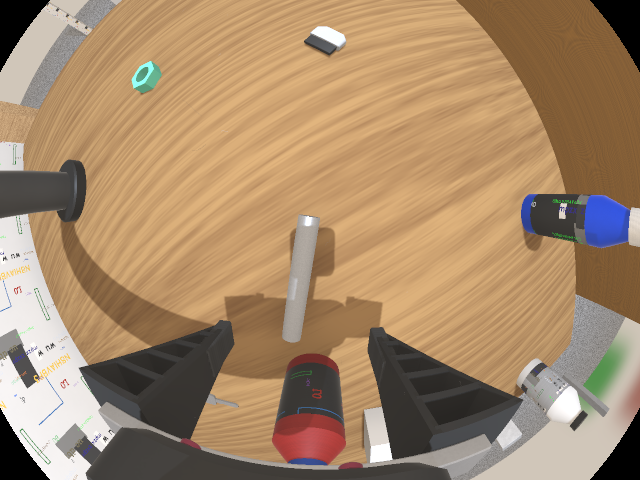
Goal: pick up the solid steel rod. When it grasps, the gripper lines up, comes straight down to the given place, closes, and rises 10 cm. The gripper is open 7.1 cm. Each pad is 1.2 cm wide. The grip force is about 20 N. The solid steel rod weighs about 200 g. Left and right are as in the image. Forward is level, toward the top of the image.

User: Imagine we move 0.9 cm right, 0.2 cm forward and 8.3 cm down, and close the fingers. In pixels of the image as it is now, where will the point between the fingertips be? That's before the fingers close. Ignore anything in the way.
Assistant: (319, 282)

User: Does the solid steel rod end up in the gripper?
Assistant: Yes.

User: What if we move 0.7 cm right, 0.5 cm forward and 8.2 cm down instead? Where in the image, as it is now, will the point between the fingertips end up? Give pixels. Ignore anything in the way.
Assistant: (316, 279)

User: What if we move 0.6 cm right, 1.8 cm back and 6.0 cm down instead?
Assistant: (314, 316)

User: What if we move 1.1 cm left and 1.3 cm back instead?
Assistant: (279, 358)

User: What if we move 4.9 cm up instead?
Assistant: (286, 414)
